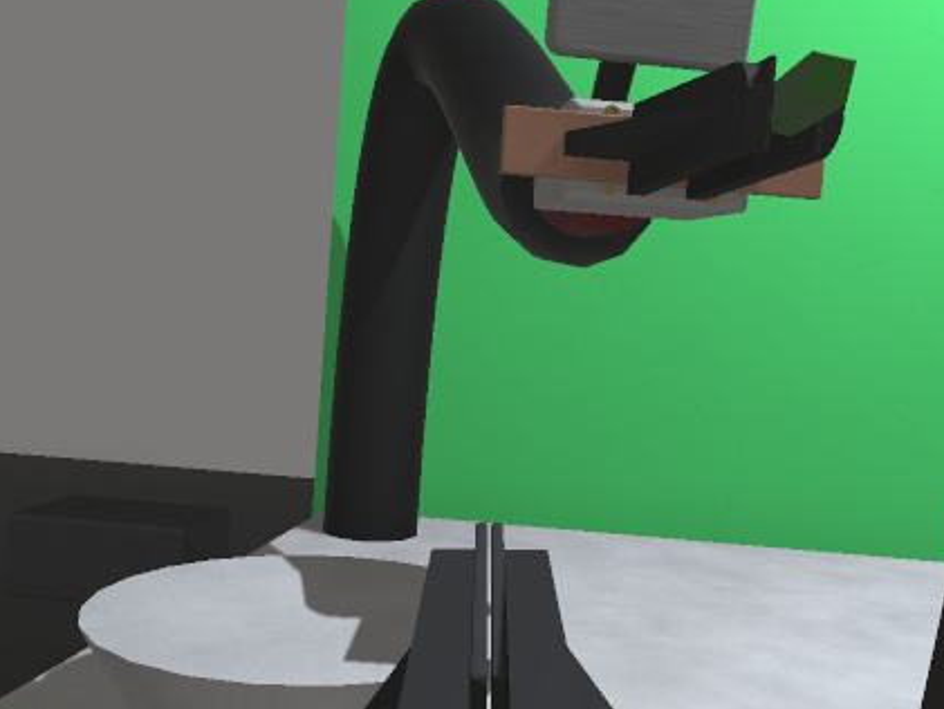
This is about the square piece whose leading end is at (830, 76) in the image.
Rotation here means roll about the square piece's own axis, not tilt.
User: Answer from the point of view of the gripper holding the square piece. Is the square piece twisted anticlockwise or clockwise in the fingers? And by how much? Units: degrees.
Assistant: 8.9° anticlockwise
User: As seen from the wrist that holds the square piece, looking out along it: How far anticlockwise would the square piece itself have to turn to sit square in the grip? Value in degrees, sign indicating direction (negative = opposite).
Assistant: -8.9
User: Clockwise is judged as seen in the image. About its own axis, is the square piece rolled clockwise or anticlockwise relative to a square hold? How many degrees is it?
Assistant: 8.9° clockwise
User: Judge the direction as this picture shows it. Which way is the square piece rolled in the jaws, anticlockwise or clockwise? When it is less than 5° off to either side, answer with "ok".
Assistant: clockwise
